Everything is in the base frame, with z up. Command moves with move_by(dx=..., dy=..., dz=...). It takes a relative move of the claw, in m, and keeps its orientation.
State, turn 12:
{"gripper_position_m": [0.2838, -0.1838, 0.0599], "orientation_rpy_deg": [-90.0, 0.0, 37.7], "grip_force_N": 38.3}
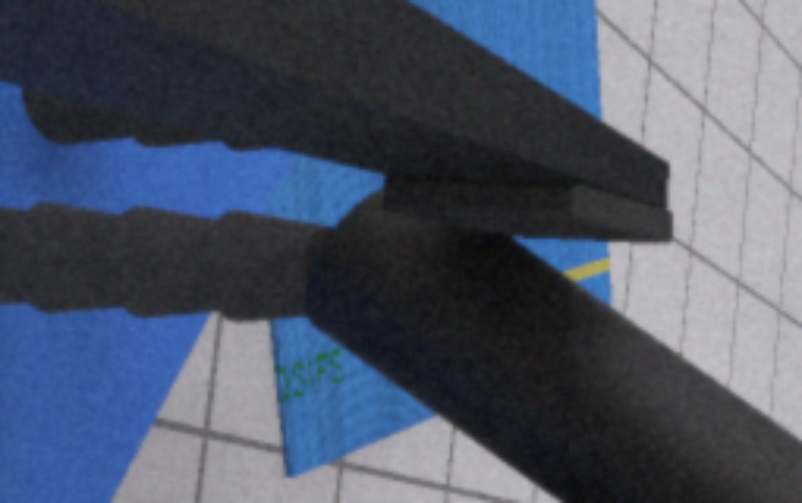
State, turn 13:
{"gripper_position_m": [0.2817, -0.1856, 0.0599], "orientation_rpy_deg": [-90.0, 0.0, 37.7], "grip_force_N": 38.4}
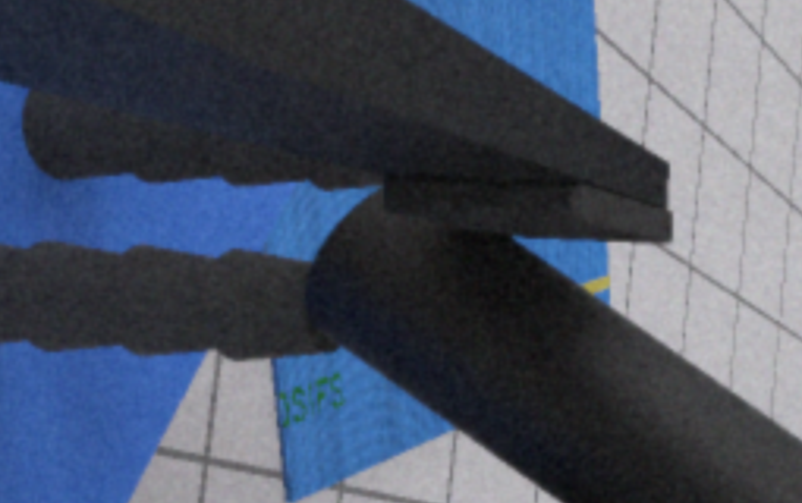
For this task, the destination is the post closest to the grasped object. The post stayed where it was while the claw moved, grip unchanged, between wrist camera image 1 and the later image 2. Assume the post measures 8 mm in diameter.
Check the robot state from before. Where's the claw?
[0.2817, -0.1856, 0.0599]
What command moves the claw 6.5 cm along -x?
move_by(dx=-0.0650, dy=0.0000, dz=0.0000)
